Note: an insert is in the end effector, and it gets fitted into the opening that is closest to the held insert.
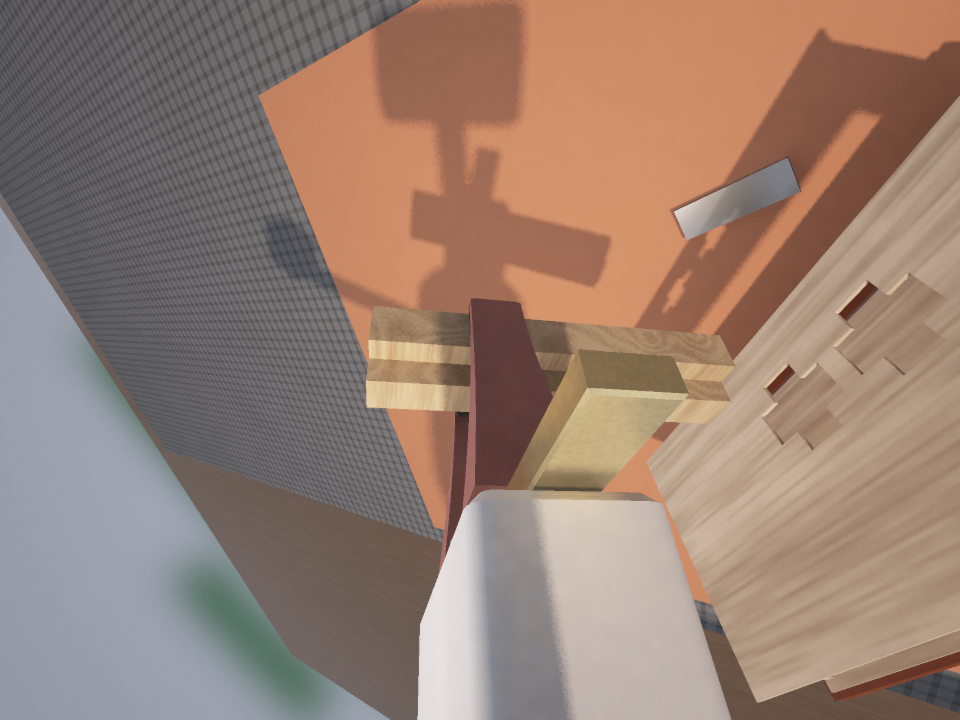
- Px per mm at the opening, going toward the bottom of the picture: 3.1

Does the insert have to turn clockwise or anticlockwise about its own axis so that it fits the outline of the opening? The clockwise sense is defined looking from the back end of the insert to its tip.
Anticlockwise

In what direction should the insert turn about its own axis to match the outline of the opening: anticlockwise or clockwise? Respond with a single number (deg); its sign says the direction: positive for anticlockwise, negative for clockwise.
8
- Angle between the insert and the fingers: 90°
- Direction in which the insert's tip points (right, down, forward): [0.98, 0.07, 0.17]

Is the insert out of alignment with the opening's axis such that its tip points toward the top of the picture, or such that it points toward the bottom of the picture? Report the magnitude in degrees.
Up, 2°

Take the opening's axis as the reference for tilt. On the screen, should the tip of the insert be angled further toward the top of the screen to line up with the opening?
No
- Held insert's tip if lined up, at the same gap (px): (714, 396)

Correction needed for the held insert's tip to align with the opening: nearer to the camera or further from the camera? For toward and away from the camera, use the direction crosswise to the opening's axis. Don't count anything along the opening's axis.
Nearer

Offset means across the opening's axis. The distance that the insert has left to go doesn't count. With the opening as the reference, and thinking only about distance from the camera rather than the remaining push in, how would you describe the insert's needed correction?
Closer to the camera
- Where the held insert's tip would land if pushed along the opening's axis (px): (785, 386)

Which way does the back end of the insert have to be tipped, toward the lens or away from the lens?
Toward the lens
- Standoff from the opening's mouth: 33 mm
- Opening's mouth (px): (798, 404)
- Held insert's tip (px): (703, 377)
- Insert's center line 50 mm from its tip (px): (548, 367)
